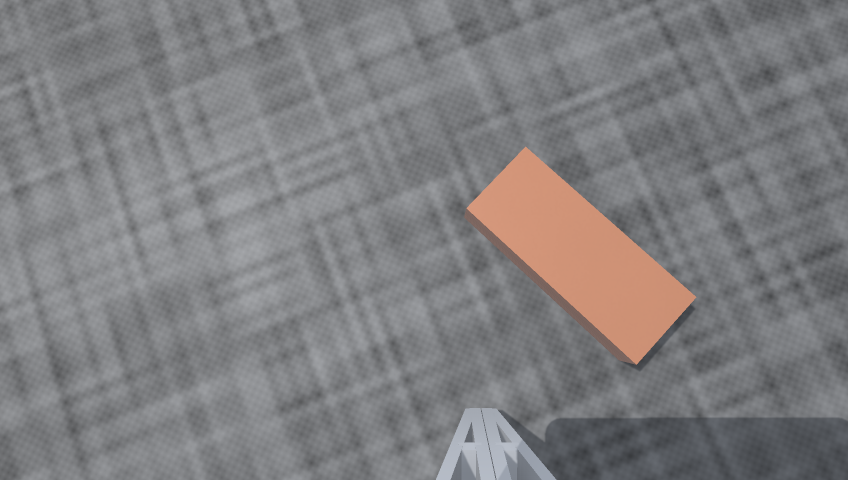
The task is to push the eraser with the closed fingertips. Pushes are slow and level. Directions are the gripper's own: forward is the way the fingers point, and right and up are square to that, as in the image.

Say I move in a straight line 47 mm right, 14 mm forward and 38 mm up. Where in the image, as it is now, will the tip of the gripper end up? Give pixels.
(661, 257)

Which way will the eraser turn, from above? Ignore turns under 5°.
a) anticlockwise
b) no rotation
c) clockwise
a

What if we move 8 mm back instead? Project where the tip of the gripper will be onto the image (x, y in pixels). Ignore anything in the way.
(483, 438)
